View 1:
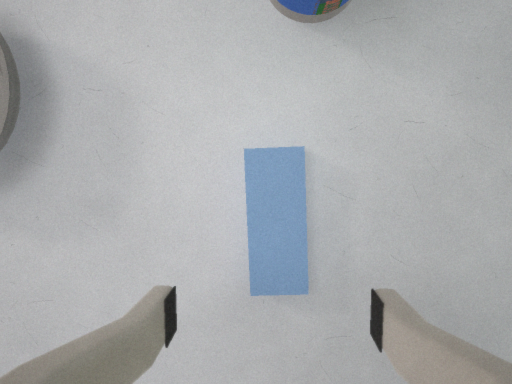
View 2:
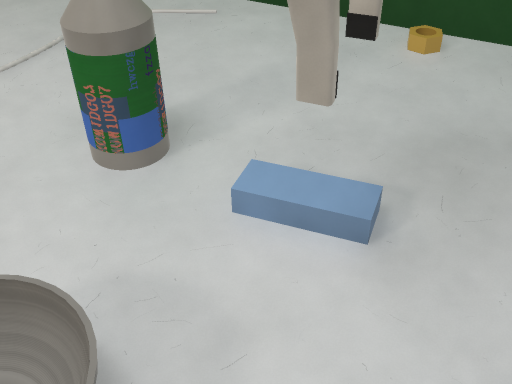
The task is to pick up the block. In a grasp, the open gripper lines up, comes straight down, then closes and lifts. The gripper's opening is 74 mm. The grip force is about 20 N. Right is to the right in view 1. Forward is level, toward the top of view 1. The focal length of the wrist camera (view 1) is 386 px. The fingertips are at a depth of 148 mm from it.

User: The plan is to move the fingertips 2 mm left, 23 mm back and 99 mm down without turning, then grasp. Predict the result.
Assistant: It's held firmly, and lifts cleanly.

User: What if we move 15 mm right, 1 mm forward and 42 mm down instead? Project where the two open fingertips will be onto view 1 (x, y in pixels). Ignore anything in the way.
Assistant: [227, 271] and [379, 273]

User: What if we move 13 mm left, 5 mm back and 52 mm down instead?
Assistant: [176, 275] and [319, 277]

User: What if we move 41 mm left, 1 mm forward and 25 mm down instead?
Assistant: [101, 281] and [264, 283]
